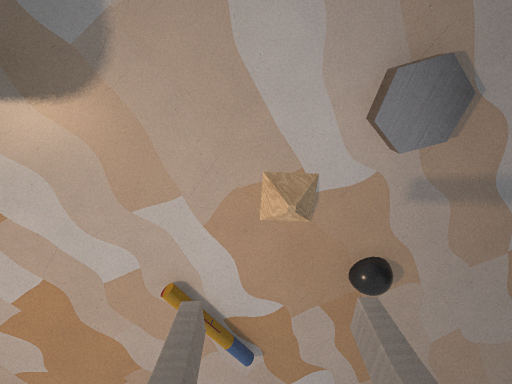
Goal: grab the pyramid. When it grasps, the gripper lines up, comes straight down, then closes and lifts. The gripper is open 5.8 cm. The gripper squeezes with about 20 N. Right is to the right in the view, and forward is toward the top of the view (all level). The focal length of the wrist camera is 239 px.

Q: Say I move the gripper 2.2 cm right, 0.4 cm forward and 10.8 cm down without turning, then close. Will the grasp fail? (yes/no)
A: yes

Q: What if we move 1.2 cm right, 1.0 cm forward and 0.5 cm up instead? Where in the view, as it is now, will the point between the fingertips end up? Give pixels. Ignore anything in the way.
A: (315, 307)

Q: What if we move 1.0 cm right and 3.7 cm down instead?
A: (289, 252)

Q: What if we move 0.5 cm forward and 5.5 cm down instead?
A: (269, 226)

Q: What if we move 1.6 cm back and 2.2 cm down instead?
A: (272, 297)

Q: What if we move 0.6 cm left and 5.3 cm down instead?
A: (258, 235)
